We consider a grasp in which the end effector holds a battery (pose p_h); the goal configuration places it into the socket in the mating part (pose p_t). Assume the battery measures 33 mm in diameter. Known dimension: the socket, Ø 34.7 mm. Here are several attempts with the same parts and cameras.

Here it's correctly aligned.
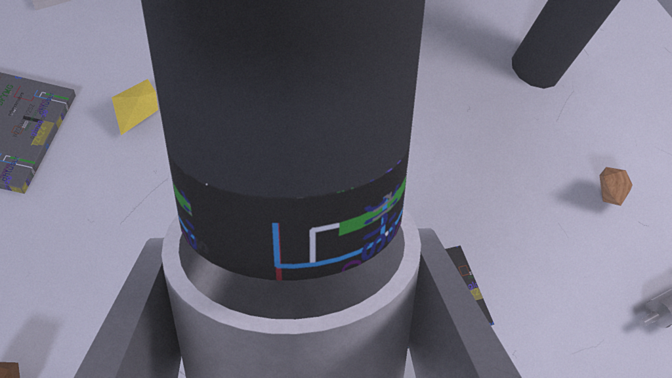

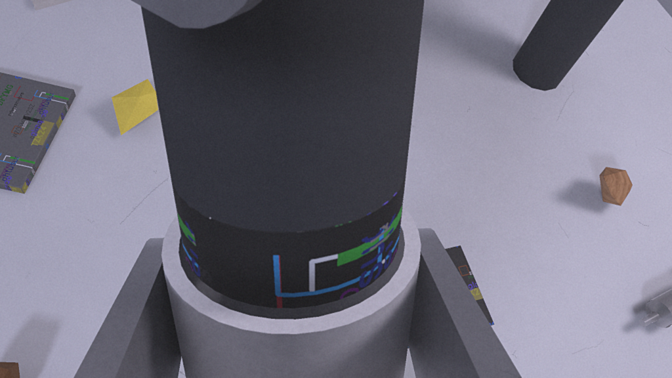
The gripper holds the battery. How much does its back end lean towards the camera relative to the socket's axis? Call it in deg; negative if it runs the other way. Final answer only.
0
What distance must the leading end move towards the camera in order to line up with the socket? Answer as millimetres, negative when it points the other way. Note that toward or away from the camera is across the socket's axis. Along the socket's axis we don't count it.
0
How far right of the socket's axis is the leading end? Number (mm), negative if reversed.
0
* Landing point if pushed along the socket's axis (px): [292, 235]

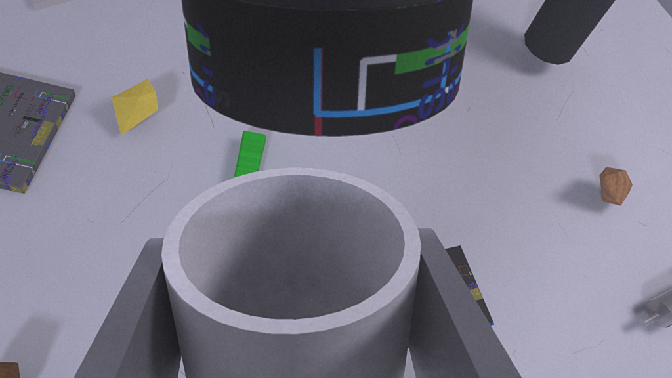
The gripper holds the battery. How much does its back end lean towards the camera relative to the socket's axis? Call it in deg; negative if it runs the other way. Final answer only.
-1
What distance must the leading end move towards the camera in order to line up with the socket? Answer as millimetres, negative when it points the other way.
-2
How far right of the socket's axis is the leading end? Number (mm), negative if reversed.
+5
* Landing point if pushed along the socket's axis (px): [324, 243]

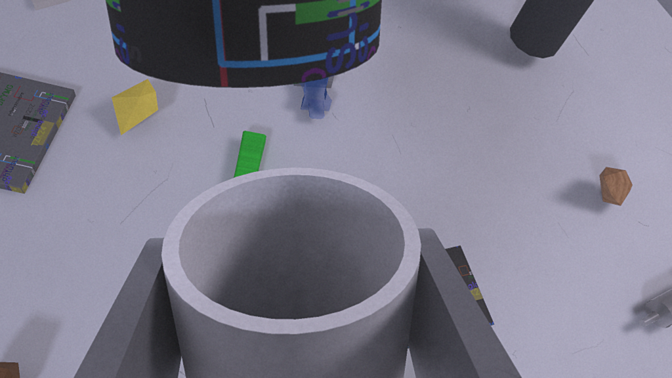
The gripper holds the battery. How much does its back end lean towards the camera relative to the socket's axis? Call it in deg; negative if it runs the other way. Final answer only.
-3
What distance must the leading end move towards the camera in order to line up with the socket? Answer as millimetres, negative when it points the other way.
+3
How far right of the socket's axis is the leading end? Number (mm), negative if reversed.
-5
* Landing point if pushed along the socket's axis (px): [263, 226]

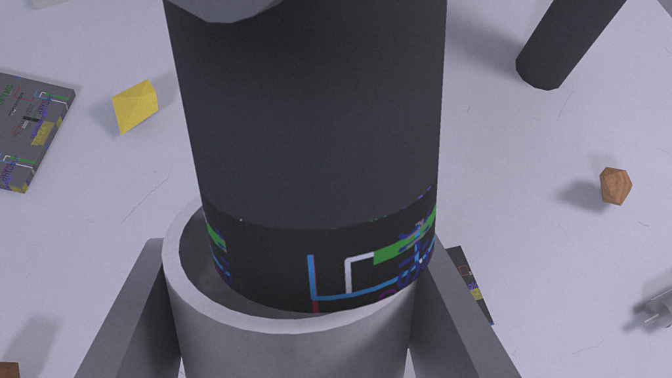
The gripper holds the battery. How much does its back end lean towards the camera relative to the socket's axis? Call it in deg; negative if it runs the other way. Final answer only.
-4
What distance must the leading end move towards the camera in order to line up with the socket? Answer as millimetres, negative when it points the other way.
-3
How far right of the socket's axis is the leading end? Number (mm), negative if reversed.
+5
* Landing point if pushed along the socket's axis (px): [323, 246]

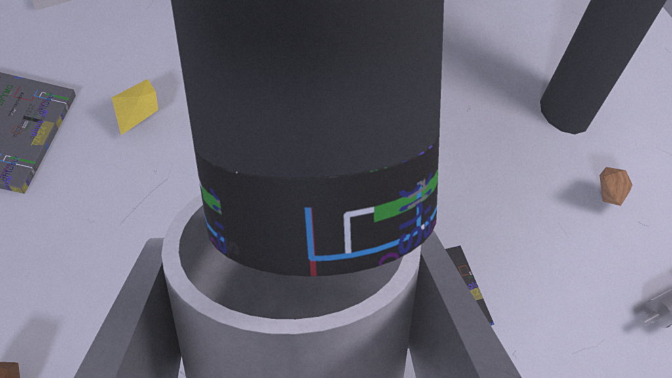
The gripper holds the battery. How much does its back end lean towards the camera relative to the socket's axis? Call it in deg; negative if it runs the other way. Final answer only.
-10
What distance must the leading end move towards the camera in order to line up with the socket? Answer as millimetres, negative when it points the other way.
-3
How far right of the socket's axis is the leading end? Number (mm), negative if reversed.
+4
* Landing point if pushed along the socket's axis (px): [321, 246]

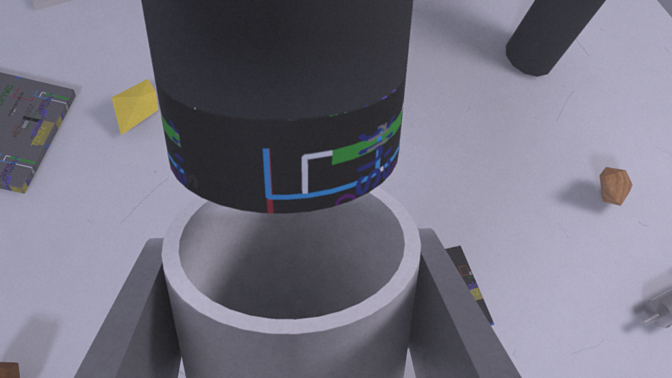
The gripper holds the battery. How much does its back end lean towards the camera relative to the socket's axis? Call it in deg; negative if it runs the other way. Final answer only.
0
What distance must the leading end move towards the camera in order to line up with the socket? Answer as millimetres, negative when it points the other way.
+3
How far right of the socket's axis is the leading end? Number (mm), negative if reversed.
-1
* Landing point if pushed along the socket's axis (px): [288, 223]

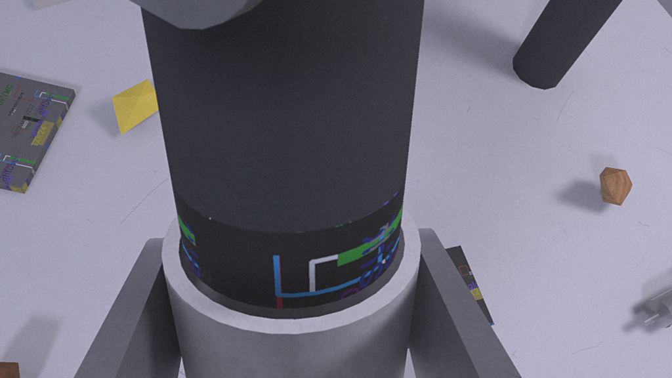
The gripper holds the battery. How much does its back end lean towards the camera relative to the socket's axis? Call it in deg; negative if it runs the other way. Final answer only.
0
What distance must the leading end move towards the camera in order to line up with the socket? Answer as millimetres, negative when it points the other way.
0
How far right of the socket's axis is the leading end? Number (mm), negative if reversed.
0
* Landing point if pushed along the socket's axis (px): [292, 235]
